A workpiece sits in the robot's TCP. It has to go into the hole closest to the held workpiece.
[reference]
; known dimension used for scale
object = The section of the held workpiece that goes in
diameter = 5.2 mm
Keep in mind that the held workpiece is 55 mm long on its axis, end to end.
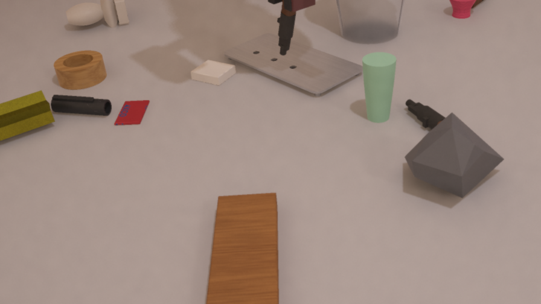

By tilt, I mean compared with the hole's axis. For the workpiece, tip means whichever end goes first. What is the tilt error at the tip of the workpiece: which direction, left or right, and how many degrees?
Left, 10°
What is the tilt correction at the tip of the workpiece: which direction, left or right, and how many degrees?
Right, 10°
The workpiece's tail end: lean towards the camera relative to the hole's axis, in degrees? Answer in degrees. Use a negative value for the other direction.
12
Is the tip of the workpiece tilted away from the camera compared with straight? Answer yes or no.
yes
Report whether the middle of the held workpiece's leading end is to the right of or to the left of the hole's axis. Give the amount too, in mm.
7.0 mm left
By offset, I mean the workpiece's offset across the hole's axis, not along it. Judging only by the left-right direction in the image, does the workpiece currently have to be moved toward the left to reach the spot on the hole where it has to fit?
No
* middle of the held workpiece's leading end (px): [282, 53]
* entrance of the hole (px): [293, 67]
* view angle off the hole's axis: 64°
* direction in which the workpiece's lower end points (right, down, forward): [-0.10, 0.70, 0.71]
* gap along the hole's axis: 12.8 mm
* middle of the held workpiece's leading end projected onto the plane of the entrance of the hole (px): [284, 68]
